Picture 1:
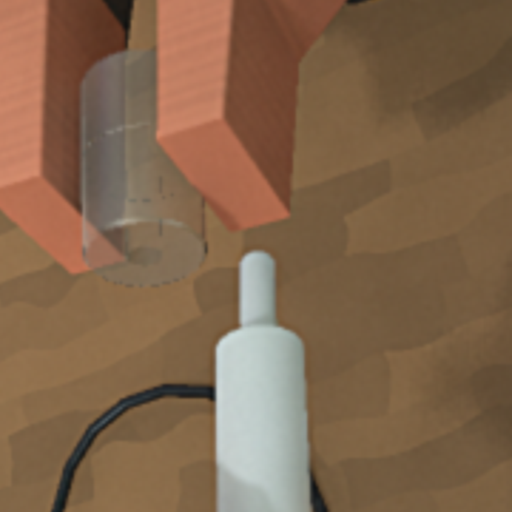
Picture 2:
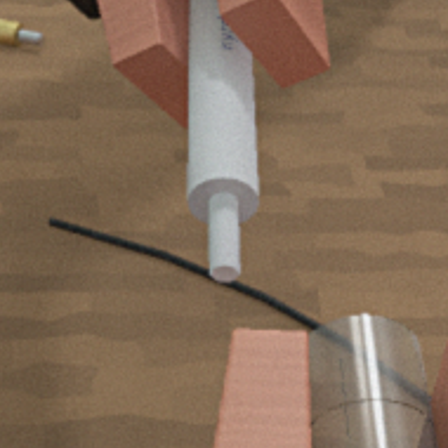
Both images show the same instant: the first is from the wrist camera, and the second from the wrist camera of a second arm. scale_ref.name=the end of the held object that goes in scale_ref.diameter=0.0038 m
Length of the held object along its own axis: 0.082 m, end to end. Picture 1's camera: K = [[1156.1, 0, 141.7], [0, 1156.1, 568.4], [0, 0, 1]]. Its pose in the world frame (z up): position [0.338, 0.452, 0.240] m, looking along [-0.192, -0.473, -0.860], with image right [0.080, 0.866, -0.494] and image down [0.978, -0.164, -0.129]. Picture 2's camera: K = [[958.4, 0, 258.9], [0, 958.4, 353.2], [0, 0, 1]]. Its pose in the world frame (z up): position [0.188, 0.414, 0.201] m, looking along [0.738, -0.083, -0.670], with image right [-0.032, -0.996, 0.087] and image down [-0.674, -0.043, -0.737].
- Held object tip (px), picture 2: (224, 274)
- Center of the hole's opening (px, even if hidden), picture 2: (357, 355)
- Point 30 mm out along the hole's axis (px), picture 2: (338, 197)
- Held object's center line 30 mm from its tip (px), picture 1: (263, 505)
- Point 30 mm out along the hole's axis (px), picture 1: (151, 486)
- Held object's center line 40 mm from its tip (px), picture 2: (220, 58)
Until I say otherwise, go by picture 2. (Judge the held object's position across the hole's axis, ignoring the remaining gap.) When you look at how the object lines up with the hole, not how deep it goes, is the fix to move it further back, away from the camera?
Yes
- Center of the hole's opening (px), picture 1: (144, 255)
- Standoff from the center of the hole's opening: 8.5 mm
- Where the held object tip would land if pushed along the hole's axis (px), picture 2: (224, 324)
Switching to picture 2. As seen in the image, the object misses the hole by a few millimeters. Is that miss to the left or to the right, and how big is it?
To the left, 15.6 mm
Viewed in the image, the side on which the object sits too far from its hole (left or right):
Left
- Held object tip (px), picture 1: (257, 261)
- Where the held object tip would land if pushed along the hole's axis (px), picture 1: (253, 194)
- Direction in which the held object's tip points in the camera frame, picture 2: [0.04, 0.83, -0.55]
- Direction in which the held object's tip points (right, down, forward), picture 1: [0.02, -0.91, 0.40]
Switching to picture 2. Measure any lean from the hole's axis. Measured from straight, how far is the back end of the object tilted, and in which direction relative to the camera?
8°, toward the camera
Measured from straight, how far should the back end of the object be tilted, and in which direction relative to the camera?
8°, away from the camera
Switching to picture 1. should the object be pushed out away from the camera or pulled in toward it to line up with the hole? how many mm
pushed out away from the camera, 11.3 mm
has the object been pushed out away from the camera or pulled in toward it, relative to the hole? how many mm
pulled in toward the camera, 11.3 mm
